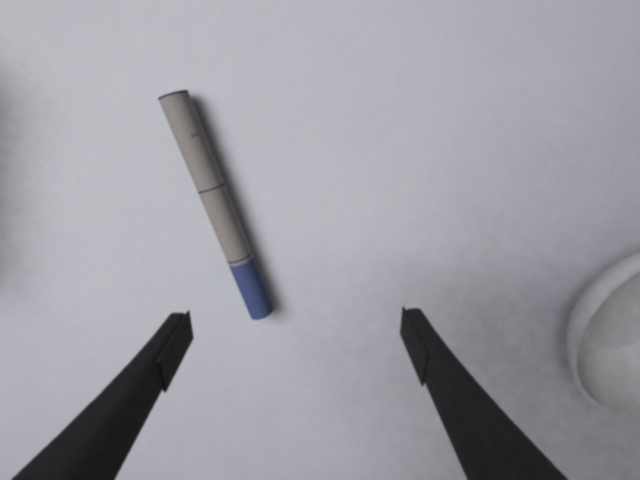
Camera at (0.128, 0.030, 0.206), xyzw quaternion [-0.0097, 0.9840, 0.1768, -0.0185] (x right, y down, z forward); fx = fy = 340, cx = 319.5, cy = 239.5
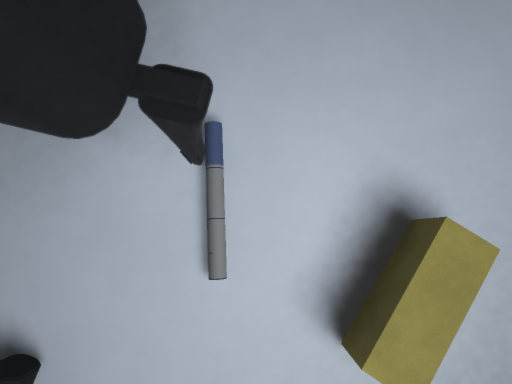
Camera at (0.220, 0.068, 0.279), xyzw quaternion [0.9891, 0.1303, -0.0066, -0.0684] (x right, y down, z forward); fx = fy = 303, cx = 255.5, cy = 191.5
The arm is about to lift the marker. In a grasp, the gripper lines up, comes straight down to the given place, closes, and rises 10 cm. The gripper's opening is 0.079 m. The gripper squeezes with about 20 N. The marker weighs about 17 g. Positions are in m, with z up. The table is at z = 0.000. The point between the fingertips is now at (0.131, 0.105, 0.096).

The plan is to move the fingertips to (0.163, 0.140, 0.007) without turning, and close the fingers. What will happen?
It's held firmly, and lifts cleanly.

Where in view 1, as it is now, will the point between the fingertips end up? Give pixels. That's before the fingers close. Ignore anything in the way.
(252, 290)

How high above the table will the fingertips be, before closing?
0.007 m

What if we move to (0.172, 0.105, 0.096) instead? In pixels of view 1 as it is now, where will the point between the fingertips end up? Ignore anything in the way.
(187, 322)

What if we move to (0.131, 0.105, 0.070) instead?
(299, 289)

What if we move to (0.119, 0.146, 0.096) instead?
(327, 406)

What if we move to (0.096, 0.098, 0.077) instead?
(380, 284)

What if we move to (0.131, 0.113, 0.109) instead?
(296, 363)

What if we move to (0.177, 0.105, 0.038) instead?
(213, 259)

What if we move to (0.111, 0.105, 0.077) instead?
(346, 297)
